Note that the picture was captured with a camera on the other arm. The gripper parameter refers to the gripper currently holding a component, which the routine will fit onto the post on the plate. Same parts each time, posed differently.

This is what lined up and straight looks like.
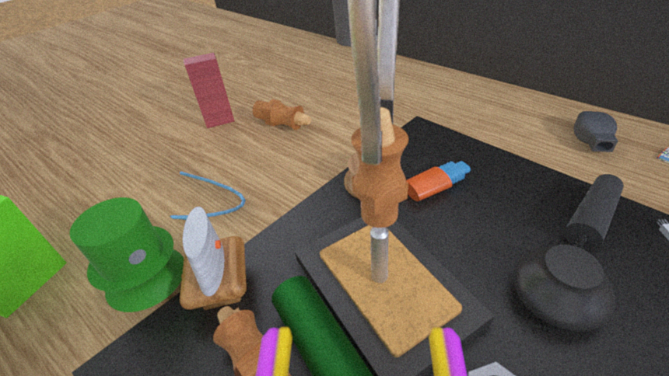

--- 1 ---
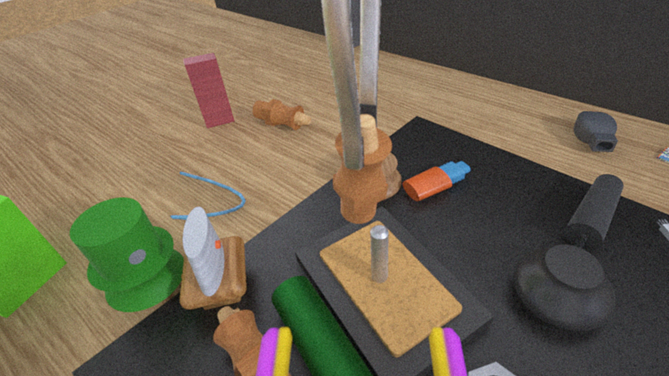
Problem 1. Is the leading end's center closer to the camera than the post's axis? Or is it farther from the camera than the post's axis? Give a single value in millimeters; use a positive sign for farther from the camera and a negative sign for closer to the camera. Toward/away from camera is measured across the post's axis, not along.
6

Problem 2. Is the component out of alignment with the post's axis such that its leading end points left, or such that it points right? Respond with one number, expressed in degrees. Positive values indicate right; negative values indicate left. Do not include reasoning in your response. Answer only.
-4.8

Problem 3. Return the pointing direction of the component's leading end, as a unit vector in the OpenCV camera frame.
[-0.04, 0.66, 0.75]

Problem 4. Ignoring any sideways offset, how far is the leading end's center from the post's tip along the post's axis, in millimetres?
13 mm

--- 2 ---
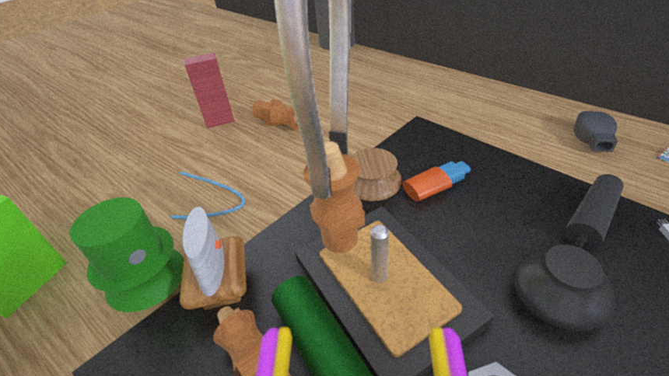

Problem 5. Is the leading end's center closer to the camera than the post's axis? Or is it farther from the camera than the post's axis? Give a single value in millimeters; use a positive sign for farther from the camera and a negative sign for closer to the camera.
-7

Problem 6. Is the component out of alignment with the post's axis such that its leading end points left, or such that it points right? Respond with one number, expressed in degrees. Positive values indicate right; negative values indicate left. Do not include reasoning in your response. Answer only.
0.7

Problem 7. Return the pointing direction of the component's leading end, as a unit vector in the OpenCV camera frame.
[0.06, 0.73, 0.69]

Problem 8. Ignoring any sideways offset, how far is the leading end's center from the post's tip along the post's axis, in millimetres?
2 mm

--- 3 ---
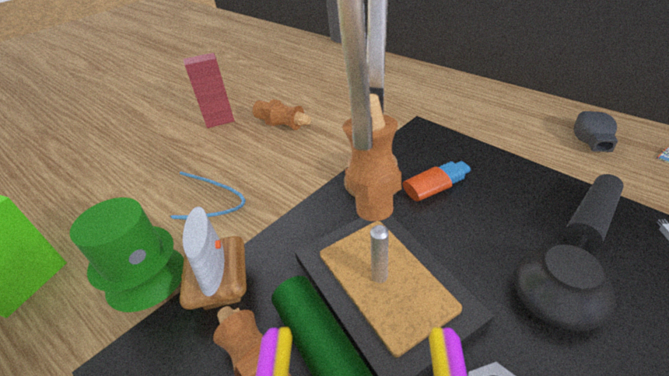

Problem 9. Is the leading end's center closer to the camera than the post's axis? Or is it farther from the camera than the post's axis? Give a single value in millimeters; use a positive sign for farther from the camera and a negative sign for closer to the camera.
1

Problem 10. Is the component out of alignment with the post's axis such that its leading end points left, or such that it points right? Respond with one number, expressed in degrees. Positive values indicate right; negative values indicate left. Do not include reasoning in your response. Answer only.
2.1

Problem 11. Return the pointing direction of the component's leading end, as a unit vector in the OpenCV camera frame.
[0.08, 0.83, 0.55]

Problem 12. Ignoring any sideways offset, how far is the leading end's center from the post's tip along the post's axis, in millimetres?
17 mm
